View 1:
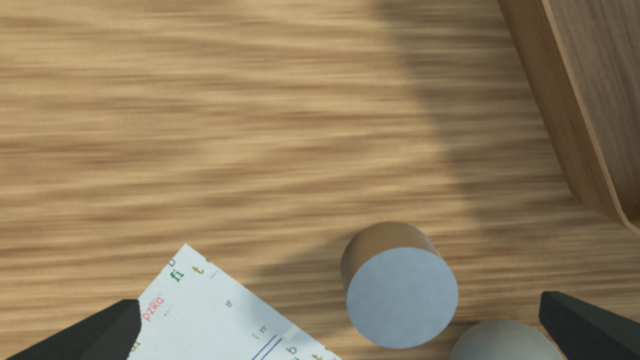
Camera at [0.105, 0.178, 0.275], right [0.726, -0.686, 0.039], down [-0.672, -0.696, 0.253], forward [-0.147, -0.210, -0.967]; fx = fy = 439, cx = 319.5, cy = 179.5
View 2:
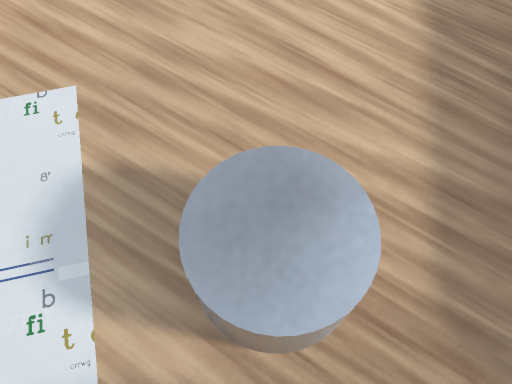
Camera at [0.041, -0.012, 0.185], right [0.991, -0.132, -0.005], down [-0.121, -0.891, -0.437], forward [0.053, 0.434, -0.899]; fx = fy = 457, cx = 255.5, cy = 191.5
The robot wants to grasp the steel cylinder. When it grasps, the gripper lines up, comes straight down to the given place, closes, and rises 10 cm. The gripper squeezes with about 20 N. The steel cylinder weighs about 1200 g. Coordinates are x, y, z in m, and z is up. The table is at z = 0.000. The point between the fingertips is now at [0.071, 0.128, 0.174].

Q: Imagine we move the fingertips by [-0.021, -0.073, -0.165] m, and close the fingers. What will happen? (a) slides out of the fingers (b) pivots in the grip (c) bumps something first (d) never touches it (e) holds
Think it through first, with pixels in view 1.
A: Open fingertips: [294, 265] and [449, 263]
Their height above the table: 0.009 m
Way in: clear.
The fingers overlap it by 0.034 m from their tips.
Width at the pads: 0.066 m
Once gripped, the pads press on it head-on.
Weight: about 1200 g
Center of mass: [395, 282], 0.007 m horizontally from the middle of where it's gripped
The pads can hold that.
Answer: e

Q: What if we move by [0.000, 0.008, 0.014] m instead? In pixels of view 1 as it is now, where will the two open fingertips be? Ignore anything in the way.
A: [91, 324] and [551, 314]

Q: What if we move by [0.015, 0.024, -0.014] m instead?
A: [129, 192] and [507, 188]

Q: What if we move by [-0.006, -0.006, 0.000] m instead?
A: [144, 342] and [535, 333]

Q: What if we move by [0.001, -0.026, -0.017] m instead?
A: [229, 332] and [563, 325]

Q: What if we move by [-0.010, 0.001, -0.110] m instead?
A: [203, 203] and [408, 201]

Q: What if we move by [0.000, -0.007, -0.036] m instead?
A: [195, 268] and [497, 263]
